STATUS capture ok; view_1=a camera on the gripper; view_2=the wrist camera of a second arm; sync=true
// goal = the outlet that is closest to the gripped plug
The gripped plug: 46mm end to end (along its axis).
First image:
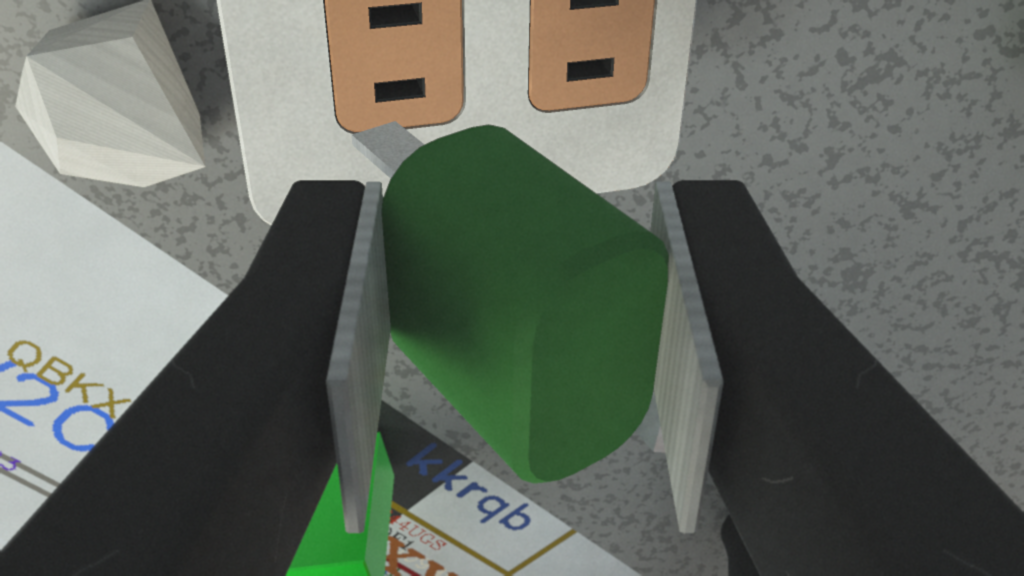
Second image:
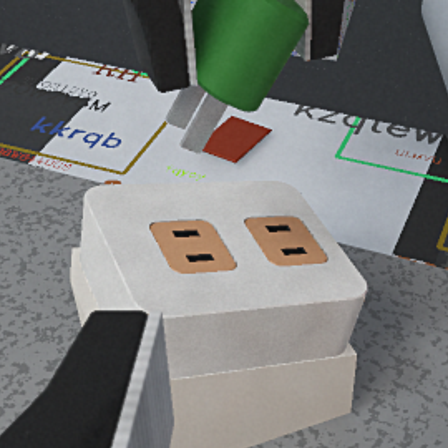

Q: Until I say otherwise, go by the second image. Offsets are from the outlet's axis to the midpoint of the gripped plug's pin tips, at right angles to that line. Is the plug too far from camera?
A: No
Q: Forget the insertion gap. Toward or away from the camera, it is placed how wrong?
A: Too much toward the camera
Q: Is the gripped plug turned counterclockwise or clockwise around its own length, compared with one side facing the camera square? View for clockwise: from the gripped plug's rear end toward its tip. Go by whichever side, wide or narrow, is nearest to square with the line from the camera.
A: counterclockwise
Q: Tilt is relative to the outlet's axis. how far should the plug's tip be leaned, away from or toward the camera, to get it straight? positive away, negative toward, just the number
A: +8°
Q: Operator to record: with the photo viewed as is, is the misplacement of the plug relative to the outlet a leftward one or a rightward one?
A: Leftward
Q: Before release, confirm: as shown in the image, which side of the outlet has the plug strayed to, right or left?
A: Left
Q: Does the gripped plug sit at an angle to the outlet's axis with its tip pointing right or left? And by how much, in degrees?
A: left, 19°
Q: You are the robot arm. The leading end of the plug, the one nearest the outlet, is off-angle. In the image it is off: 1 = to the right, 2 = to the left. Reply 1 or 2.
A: 2
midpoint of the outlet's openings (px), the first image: [397, 53]
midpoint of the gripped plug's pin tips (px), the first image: [375, 174]
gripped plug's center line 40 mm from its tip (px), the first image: [562, 340]
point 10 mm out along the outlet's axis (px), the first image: [409, 80]
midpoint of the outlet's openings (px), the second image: [193, 245]
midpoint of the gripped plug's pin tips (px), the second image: [181, 137]
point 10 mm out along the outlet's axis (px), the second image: [198, 218]
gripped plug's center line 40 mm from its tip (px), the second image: [255, 5]
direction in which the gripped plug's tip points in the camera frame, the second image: [-0.54, 0.69, 0.48]
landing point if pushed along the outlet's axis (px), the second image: [164, 246]
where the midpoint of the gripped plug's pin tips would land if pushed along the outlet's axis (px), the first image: [340, 58]
